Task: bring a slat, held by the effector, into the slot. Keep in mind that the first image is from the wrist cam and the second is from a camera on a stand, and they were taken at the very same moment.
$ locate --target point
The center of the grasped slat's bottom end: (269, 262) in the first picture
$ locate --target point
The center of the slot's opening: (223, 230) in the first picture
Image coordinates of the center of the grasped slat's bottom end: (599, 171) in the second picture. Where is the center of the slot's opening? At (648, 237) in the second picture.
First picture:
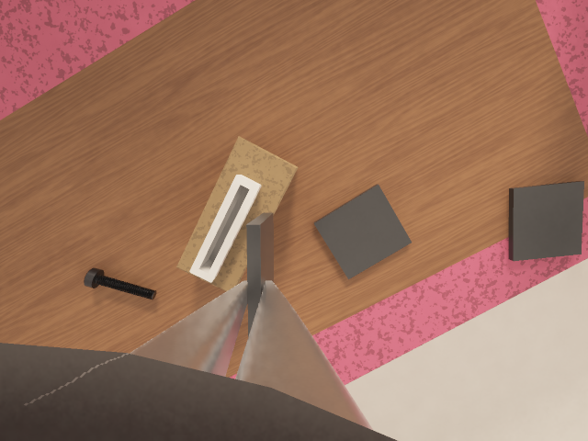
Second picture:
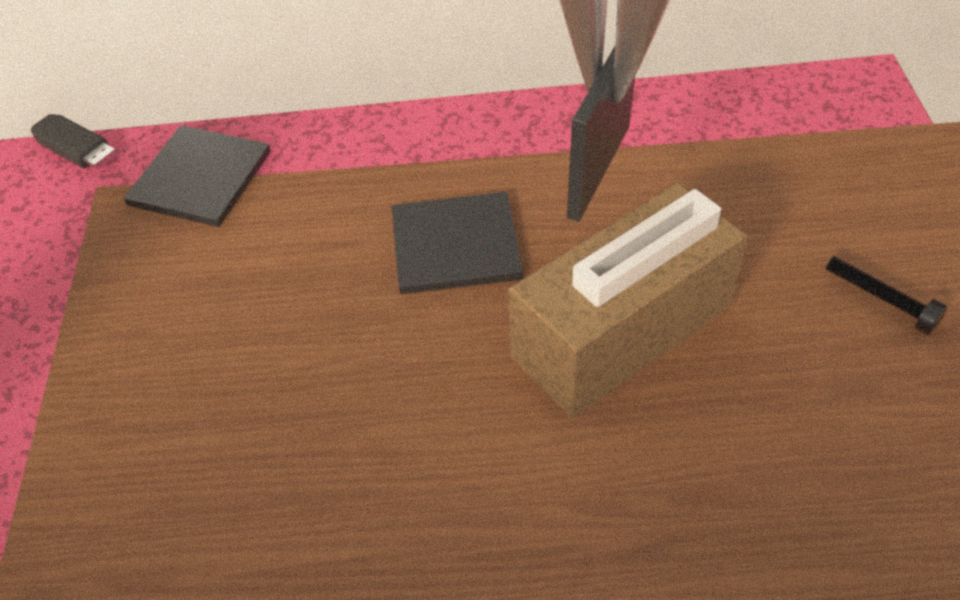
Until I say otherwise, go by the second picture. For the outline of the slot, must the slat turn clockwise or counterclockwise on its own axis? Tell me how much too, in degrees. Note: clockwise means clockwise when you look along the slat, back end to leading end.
Clockwise, 27 degrees
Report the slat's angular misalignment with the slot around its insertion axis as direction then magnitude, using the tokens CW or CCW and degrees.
CCW 27
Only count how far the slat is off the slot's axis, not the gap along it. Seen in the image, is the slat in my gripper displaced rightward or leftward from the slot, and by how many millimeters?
Leftward, 22.2 mm
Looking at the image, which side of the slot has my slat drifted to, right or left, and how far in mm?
Left, 22.2 mm
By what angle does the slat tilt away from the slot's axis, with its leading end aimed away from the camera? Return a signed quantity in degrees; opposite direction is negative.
3
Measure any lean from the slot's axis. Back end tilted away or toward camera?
toward
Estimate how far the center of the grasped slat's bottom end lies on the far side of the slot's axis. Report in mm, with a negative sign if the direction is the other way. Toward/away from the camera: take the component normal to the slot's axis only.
23.8
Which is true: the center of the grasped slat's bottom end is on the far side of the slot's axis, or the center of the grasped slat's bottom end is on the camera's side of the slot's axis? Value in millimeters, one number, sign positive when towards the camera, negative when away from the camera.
-23.8
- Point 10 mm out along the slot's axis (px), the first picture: (219, 233)
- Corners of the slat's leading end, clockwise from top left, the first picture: (263, 212), (273, 212), (274, 310), (264, 310)
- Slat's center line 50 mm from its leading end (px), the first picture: (255, 292)
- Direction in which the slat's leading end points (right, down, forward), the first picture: [0.03, -0.11, 0.99]
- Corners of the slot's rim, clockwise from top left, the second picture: (588, 268), (694, 199), (705, 207), (599, 277)
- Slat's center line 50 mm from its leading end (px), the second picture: (607, 77)
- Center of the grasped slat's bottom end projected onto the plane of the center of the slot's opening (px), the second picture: (597, 191)
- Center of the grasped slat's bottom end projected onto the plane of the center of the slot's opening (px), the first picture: (270, 256)
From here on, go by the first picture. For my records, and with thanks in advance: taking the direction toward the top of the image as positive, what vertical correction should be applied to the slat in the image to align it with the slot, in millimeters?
+16.7 mm
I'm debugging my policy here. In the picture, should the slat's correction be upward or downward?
Upward
